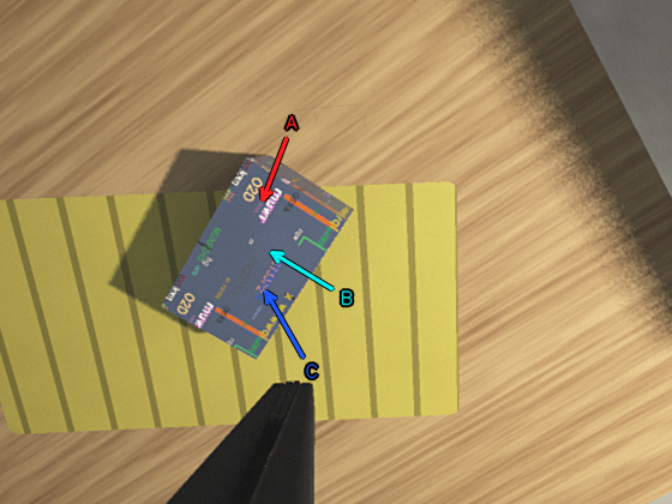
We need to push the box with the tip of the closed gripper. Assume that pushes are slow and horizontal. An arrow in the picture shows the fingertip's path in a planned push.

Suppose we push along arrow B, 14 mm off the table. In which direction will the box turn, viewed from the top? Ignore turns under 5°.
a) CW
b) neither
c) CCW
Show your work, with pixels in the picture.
The push goes from (332, 288) to (272, 252).
In the picture, it goes mostly left.
The center of mass is at (263, 254). Projected to the push's height, it's at (268, 251).
The push's line passes through the center of mass.
Pushing left, through the center of mass, slides it with almost no turn.
Answer: b
